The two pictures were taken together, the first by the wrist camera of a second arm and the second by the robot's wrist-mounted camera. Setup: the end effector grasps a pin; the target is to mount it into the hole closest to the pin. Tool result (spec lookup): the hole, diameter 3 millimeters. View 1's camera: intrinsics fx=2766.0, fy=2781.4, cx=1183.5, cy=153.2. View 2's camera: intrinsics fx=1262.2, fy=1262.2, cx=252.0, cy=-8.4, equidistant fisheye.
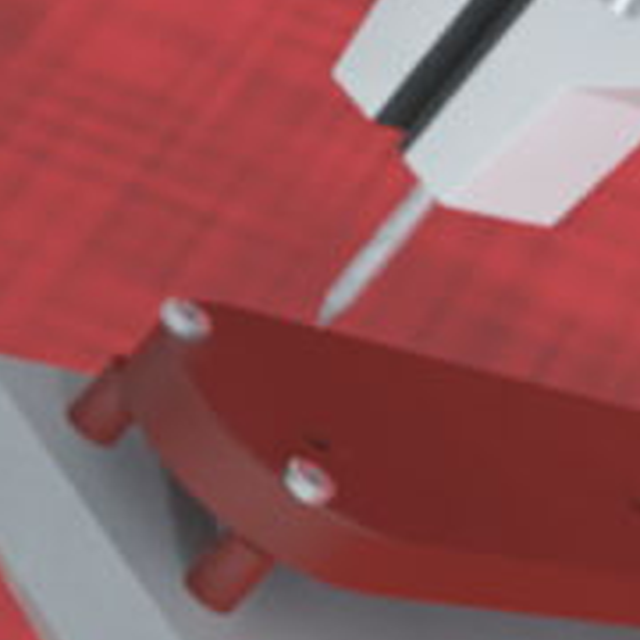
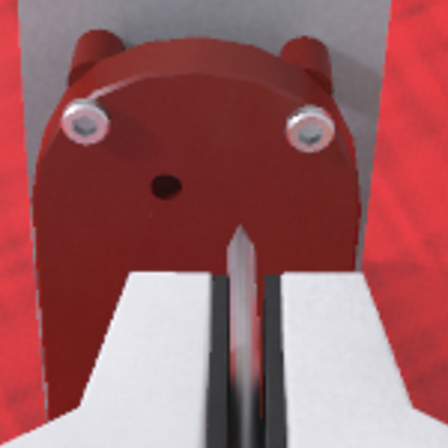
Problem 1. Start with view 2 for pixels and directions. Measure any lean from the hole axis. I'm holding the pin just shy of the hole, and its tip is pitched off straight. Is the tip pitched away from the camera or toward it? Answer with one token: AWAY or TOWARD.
AWAY
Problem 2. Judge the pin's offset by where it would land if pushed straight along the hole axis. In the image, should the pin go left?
Yes
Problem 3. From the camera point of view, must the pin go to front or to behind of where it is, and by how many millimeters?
To behind, 0.9 mm
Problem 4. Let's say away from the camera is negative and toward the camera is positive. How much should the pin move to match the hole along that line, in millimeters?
-0.9 mm
